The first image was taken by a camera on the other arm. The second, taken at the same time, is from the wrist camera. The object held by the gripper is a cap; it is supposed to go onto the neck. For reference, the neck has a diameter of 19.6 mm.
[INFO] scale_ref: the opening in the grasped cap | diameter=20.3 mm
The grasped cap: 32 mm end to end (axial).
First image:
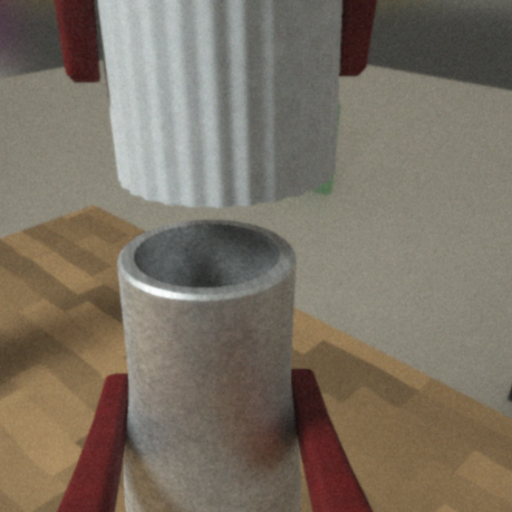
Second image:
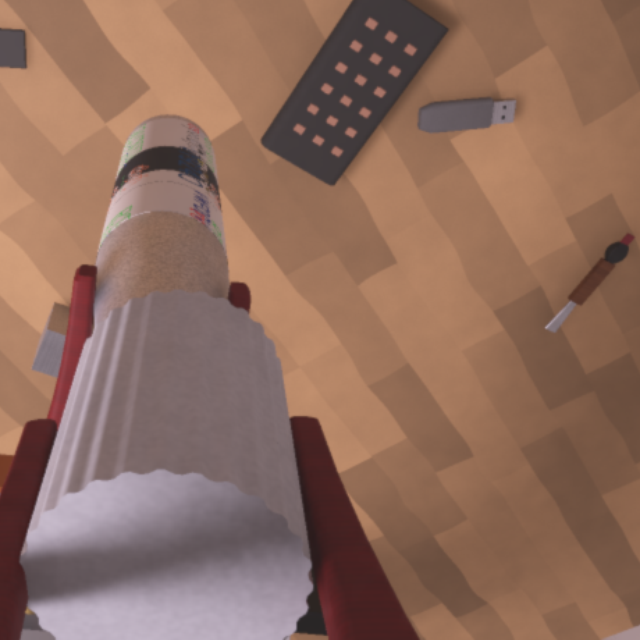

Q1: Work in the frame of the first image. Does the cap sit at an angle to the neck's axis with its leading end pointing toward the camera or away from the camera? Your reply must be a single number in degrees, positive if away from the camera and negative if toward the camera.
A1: 0
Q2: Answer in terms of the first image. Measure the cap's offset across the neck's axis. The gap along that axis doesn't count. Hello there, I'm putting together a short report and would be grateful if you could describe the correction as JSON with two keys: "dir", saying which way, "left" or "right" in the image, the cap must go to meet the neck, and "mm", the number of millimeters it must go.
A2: {"dir": "left", "mm": 2.4}
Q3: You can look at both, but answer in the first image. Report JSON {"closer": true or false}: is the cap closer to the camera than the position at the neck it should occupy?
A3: {"closer": false}
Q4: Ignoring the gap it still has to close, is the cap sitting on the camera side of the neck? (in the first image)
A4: No
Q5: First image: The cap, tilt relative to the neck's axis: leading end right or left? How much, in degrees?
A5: Right, 2°
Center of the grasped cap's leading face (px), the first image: (226, 168)
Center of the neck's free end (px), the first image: (206, 252)
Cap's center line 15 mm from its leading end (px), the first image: (220, 30)
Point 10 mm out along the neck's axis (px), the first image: (204, 164)
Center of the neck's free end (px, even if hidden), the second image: (154, 396)
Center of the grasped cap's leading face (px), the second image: (180, 380)
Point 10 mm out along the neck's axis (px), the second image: (151, 443)
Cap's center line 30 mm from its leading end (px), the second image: (166, 568)
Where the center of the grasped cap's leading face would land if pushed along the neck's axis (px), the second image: (180, 350)
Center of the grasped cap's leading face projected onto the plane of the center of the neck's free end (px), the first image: (227, 224)
